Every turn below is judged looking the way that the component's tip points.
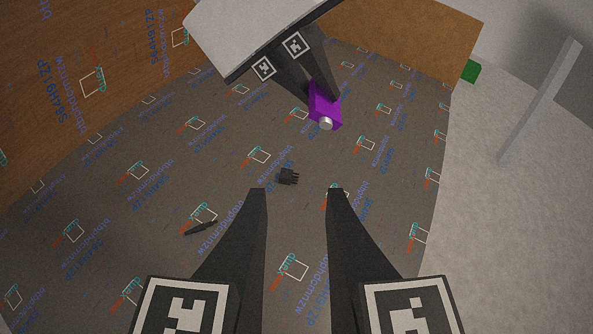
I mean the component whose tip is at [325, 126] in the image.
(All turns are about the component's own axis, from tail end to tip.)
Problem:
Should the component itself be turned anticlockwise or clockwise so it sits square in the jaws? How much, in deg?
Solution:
anticlockwise, 17 degrees
